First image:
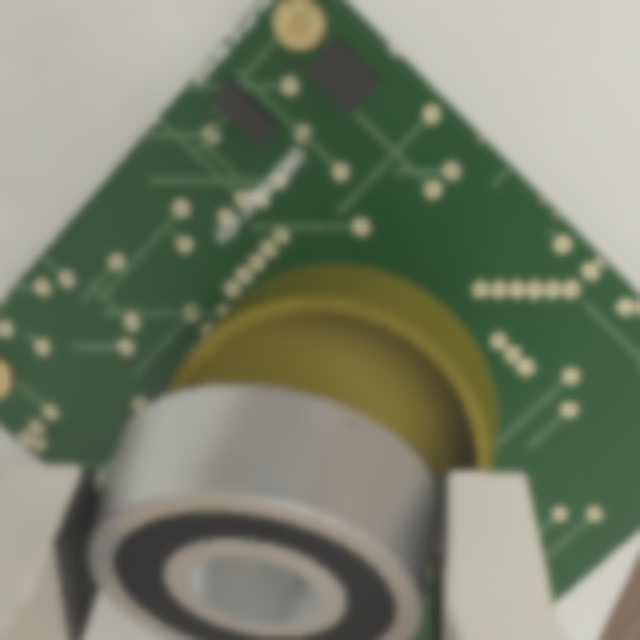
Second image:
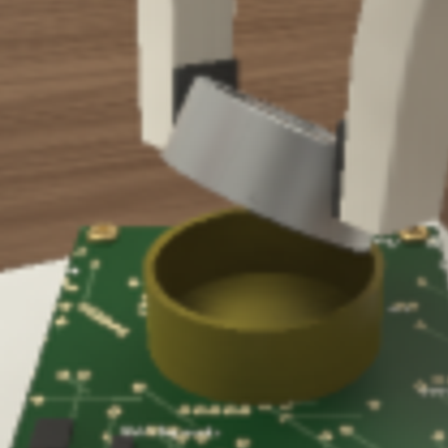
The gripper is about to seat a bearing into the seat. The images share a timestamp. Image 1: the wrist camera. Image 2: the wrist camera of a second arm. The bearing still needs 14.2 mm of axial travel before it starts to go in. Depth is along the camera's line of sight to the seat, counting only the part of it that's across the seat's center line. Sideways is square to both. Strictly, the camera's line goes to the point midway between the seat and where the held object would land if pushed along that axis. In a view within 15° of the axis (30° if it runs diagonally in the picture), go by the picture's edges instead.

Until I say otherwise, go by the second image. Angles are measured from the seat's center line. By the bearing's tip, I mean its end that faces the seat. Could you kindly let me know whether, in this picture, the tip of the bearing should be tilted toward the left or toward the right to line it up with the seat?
The tip should be tilted toward the right.

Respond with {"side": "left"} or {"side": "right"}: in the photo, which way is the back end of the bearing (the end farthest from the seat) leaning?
{"side": "right"}

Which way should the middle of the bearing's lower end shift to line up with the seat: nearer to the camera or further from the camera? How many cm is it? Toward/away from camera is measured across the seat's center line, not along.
Further, 0.4 cm

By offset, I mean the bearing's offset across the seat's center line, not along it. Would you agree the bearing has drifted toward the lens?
Yes

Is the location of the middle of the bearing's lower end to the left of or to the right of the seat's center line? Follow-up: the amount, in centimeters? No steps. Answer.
0.0 cm

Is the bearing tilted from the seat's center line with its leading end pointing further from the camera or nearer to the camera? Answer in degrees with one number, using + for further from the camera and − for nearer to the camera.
-21

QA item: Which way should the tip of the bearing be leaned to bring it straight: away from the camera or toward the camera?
The tip should be leaned 21° away from the camera.
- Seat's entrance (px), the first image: (324, 459)
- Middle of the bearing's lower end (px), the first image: (278, 487)
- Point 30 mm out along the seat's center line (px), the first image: (277, 565)
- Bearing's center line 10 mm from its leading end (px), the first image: (261, 561)
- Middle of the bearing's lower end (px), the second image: (266, 200)
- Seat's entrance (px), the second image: (264, 262)
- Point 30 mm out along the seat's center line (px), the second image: (262, 104)
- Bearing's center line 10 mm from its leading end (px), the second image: (291, 145)
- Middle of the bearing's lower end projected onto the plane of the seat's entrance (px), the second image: (266, 273)
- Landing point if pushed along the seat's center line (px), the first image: (300, 442)

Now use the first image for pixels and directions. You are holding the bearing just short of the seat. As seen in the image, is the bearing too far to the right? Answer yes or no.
No

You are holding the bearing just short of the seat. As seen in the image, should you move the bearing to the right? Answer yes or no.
Yes
